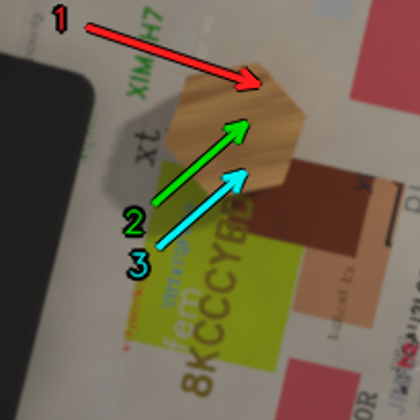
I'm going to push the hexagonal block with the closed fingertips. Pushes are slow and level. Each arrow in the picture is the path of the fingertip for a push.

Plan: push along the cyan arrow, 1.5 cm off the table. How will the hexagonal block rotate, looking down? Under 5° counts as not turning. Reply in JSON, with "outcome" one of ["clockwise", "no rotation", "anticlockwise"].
{"outcome": "anticlockwise"}
